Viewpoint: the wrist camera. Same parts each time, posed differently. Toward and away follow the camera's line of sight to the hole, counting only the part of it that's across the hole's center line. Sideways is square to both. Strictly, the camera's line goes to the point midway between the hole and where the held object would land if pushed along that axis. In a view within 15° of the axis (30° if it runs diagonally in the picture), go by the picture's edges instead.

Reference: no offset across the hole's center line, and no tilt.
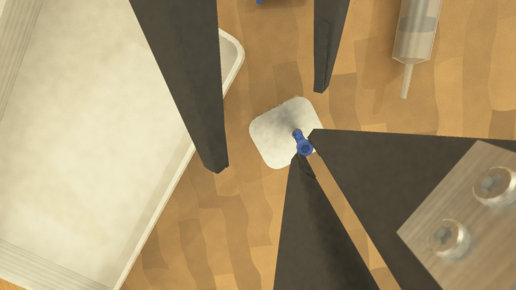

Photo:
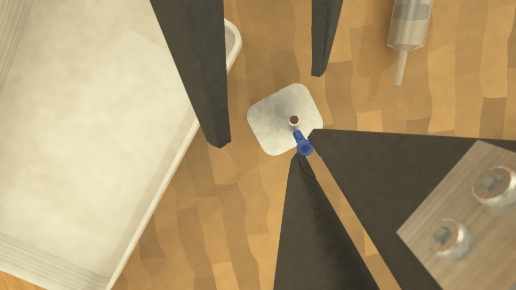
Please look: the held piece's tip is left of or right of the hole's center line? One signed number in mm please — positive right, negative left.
1
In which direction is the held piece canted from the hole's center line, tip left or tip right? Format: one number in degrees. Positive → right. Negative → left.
1
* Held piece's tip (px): (297,133)
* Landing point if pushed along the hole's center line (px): (295,132)
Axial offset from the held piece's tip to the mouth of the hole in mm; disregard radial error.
Hard to tell when looking along the axis: about 0 to 8 mm. A look from the side would settle it.

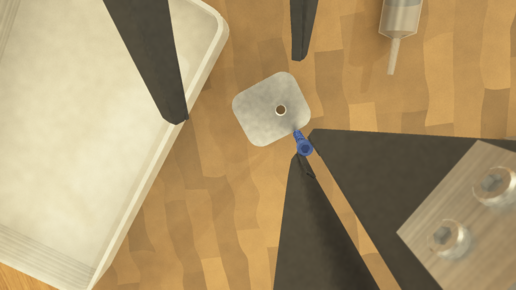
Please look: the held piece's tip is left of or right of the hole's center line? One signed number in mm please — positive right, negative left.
10
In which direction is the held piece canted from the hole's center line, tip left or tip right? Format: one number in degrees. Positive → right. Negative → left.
-1
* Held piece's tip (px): (297,133)
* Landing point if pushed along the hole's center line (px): (297,133)
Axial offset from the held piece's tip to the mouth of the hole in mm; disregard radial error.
Hard to tell when looking along the axis: about 0 to 4 mm. A look from the side would settle it.

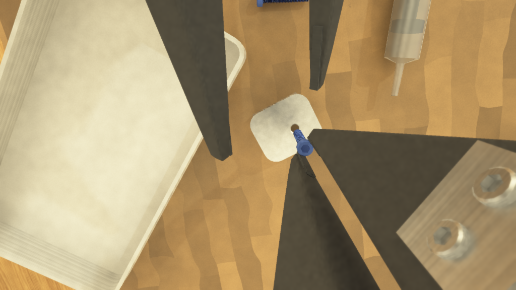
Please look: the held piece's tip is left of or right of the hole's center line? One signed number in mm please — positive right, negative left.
0
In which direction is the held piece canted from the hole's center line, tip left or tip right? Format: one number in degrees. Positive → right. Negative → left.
0
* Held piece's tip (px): (297,133)
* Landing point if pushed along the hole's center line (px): (294,128)
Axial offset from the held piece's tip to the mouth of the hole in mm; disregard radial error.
Hard to tell when looking along the axis: about 0 to 16 mm. A look from the side would settle it.

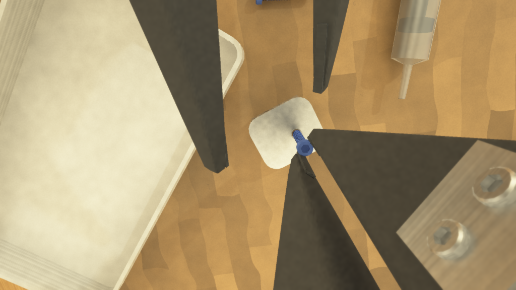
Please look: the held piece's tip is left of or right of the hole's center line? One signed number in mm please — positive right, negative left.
0
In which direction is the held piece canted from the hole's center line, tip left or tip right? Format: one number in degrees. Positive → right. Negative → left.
0
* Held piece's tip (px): (296,134)
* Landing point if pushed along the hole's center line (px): (296,133)
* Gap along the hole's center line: 1 mm

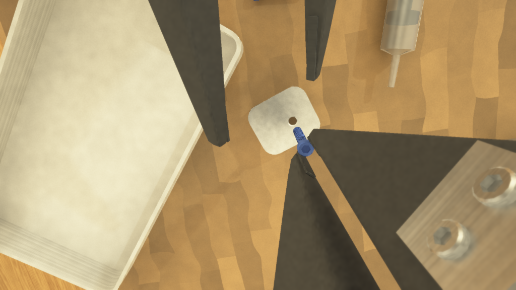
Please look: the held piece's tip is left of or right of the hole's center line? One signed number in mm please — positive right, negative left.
1
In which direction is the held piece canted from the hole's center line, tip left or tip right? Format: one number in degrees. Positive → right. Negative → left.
0
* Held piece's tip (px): (297,130)
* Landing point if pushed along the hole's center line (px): (294,125)
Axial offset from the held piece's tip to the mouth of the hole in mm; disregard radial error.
Hard to tell when looking along the axis: about 0 to 19 mm. A look from the side would settle it.

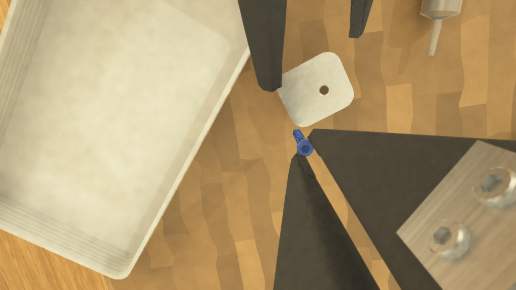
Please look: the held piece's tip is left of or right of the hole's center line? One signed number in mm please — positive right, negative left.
-16
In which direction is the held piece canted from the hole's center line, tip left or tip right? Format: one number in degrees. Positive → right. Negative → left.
0
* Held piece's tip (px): (296,132)
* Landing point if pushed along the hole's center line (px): (295,130)
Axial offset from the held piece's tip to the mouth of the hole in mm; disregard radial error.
Hard to tell when looking along the axis: about 0 to 10 mm. A look from the side would settle it.

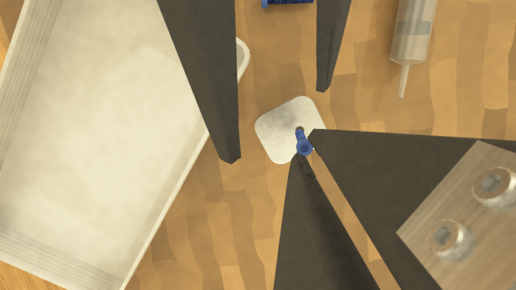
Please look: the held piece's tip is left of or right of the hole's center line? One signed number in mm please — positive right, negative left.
-2
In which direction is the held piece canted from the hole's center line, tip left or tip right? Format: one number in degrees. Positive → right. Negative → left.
3
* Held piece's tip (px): (299,133)
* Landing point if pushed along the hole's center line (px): (296,129)
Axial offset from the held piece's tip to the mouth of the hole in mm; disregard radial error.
Hard to tell when looking along the axis: about 0 to 14 mm. A look from the side would settle it.
